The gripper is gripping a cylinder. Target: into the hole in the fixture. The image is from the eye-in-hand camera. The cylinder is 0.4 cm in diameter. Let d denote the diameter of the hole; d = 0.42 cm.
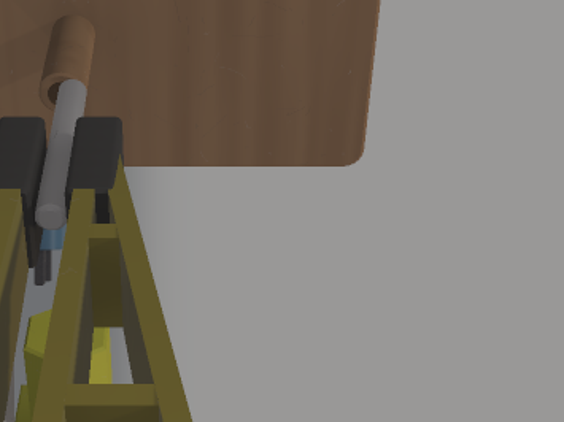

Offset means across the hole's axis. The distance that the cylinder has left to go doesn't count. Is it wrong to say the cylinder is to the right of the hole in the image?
No
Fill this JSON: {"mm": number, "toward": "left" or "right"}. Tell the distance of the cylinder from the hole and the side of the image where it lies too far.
{"mm": 1, "toward": "right"}
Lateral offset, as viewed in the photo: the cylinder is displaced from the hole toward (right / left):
Right
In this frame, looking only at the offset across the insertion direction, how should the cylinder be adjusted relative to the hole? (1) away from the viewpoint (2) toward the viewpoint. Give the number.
1
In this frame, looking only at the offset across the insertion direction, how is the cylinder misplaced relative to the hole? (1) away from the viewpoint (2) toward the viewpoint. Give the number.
2
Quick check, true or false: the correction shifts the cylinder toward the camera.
False
